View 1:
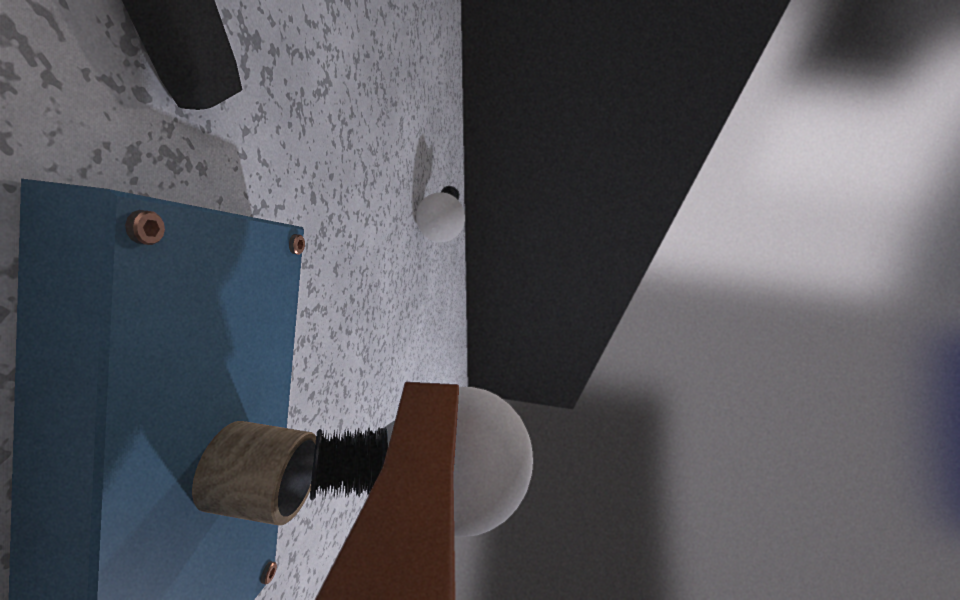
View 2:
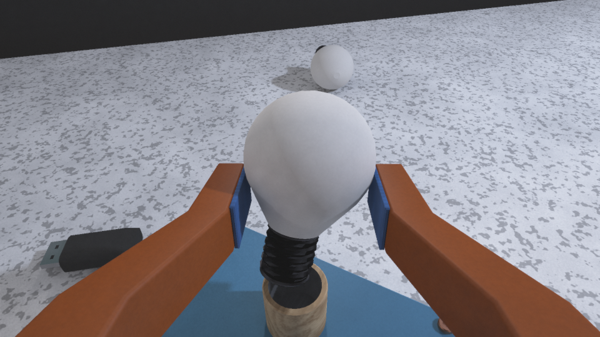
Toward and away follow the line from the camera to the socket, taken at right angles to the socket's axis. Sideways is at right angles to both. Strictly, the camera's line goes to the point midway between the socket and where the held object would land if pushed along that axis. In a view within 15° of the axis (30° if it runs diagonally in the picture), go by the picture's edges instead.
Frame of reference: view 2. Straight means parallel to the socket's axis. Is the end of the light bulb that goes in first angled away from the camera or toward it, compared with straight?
toward

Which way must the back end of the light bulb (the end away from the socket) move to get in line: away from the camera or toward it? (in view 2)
Toward it

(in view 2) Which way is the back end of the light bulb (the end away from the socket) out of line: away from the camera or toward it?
Away from the camera

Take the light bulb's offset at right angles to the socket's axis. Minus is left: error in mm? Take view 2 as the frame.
-3.3 mm

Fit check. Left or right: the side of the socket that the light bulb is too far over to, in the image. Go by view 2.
Left

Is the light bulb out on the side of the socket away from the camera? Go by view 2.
Yes

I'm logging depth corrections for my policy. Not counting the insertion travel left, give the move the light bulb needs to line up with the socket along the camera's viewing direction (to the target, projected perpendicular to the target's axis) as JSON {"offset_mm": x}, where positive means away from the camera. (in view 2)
{"offset_mm": -2.2}

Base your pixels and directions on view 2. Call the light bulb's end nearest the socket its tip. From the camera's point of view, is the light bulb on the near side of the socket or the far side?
The far side.

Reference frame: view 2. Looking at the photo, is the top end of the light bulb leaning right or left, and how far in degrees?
Right, 13.6°
